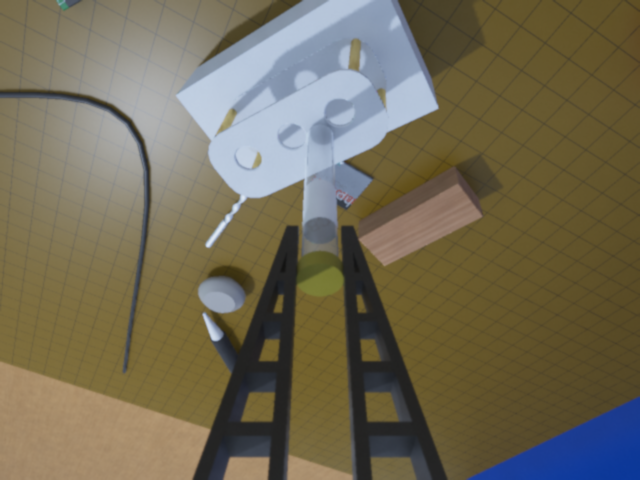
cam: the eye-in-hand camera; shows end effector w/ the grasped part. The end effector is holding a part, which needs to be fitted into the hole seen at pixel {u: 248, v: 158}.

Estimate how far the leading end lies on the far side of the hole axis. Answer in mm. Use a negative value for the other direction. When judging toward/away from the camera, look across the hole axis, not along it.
-23.6

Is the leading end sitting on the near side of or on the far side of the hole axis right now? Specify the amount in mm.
near side, 23.6 mm

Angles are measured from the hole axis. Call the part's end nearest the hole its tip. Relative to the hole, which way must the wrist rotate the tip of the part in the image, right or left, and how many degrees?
Right, 4.7 degrees

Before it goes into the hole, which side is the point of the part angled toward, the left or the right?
It's angled toward the left.

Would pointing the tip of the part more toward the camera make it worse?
No

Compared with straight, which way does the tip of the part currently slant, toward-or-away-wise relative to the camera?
Away from the camera

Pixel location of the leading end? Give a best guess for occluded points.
(320, 135)

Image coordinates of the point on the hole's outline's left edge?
(235, 154)

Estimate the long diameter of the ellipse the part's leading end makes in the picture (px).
24 px

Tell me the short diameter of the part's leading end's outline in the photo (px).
21 px

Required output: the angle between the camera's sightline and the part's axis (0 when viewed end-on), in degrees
28.3 deg

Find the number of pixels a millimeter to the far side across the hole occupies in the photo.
1.8

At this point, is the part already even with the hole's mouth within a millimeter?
yes

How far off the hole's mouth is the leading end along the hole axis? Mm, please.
0.6 mm

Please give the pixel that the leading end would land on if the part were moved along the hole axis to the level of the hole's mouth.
(320, 134)

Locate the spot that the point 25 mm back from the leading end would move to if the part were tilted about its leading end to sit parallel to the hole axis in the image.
(314, 165)

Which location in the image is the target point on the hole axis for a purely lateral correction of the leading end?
(248, 159)

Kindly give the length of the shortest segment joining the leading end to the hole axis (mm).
37.0 mm
